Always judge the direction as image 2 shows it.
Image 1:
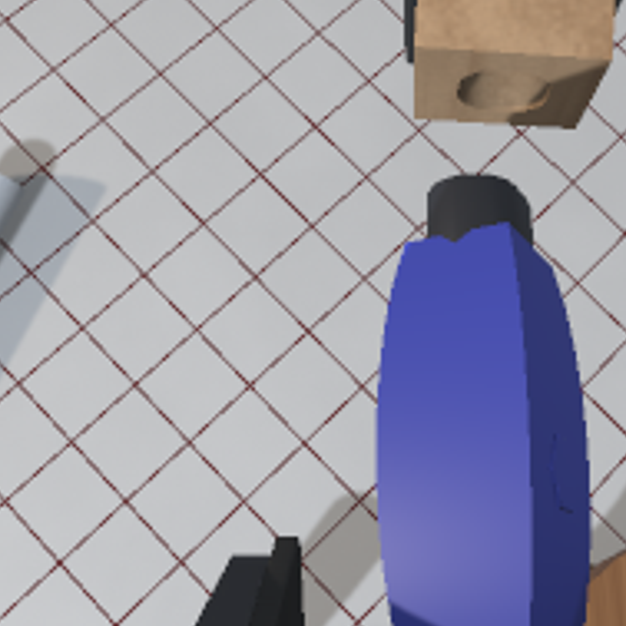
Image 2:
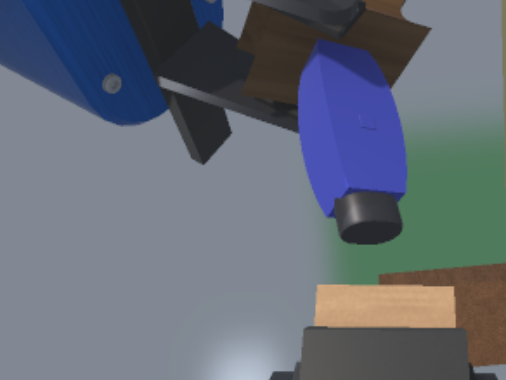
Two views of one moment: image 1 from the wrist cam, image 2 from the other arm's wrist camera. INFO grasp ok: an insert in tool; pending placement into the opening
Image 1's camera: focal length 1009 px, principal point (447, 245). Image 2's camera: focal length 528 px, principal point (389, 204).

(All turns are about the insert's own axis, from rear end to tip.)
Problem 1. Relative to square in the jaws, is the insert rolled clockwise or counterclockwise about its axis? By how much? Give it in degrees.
Clockwise, 24°
